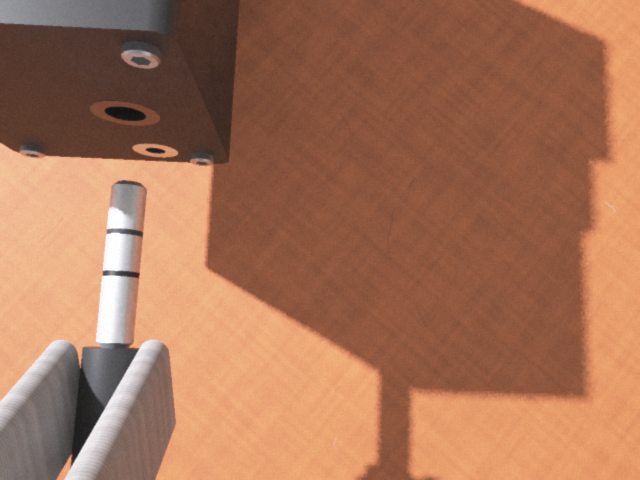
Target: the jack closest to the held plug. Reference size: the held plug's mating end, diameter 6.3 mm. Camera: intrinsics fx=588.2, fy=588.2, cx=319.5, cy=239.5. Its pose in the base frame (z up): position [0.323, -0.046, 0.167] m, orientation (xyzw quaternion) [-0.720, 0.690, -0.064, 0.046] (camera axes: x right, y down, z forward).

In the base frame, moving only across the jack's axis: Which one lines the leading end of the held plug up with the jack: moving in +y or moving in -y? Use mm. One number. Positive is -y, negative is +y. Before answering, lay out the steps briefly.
Move right ≈ -1.8 mm, along [0.00, -0.95, -0.30]
Move away from the camera ≈ -6.5 mm, along [0.00, 0.30, -0.95]
y: -1.8 × -0.95 + -6.5 × 0.3 = -0.2 mm
Answer: 0.2
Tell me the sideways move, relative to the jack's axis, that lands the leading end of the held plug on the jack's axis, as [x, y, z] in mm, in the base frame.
[0.0, -0.2, 6.8]
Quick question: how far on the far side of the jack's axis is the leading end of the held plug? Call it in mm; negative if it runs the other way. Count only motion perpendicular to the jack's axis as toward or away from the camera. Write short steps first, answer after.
Tip at (129, 183), jack at (125, 113)
Gap along the axis ≈ 10.9 mm
Pushed straight in, it lands at (135, 126)
Its miss has a component of 11.6 px away from the camera
Scale that way ≈ 1.78 px/mm
Offset = 11.6 / 1.78 = 6.5 mm
Answer: 6.5
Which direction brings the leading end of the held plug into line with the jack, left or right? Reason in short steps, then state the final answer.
Tip at (129, 183), jack at (125, 113)
Gap along the axis ≈ 10.9 mm
Pushed straight in, it lands at (135, 126)
Its miss has a component of 10.6 px right
Scale that way ≈ 5.81 px/mm
Offset = 10.6 / 5.81 = 1.8 mm
Answer: Left
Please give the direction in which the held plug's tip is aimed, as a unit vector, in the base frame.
[1.00, 0.00, 0.00]
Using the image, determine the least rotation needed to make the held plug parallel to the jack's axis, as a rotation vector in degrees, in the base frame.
[0, 0, 0]
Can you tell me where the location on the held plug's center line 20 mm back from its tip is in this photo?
(119, 291)
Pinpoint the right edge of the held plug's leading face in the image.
(142, 184)
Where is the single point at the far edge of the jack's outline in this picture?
(125, 120)
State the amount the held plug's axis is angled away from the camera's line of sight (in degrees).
77
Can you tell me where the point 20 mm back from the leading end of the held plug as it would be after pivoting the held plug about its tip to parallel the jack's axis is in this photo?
(119, 291)
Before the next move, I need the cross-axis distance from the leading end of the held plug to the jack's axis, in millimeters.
6.8
